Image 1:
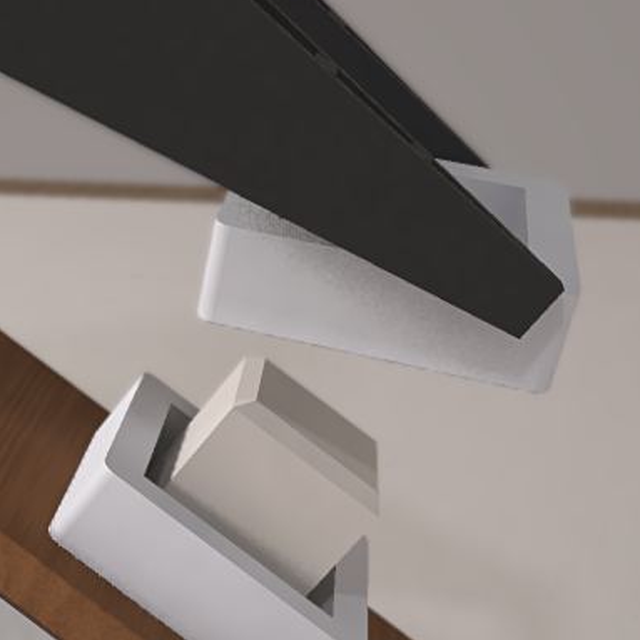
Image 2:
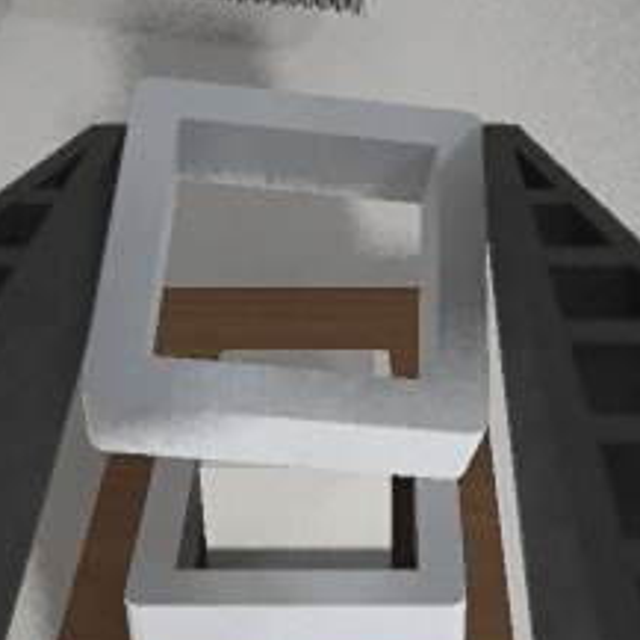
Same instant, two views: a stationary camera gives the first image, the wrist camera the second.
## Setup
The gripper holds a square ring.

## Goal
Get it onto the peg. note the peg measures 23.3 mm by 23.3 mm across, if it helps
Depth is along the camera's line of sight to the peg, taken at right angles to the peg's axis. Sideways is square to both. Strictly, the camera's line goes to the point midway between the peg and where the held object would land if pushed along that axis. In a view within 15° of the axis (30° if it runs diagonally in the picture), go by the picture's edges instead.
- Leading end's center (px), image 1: x=378, y=293
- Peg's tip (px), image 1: x=318, y=421
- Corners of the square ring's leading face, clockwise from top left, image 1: x=241, y=210, x=540, y=270, x=550, y=397, x=194, y=320
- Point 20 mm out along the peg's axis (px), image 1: x=419, y=307
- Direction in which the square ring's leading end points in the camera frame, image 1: [-0.11, 0.87, 0.48]
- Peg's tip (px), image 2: x=300, y=394
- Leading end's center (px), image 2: x=292, y=298
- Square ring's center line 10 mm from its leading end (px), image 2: x=299, y=254
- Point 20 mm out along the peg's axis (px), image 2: x=295, y=262
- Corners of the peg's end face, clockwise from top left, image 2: x=233, y=349, x=375, y=349, x=374, y=444, x=216, y=444
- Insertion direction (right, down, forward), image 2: [0.00, 0.87, 0.49]
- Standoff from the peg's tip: 18.2 mm
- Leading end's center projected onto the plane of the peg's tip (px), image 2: x=297, y=419
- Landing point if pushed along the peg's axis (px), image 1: x=288, y=398
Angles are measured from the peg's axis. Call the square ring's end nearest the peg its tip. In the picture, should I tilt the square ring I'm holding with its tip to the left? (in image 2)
No
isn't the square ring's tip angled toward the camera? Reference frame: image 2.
no
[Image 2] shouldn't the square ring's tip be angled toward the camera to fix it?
yes
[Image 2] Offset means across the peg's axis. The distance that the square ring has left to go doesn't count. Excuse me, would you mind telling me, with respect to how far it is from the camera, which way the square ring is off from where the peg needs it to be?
Too near the camera
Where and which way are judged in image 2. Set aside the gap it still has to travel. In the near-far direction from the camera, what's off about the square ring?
It's too near the camera.
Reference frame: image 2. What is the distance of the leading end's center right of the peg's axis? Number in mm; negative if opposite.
-0.5
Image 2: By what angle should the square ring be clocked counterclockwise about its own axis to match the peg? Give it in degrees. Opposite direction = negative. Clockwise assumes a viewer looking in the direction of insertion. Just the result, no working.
0.0
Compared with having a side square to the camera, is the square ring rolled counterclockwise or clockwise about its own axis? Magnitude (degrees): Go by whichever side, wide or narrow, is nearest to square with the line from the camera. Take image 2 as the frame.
Counterclockwise, 3.9 deg
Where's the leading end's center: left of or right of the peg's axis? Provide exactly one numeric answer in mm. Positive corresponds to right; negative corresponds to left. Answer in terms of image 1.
-5.0
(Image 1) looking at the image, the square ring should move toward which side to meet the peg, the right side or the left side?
the right side
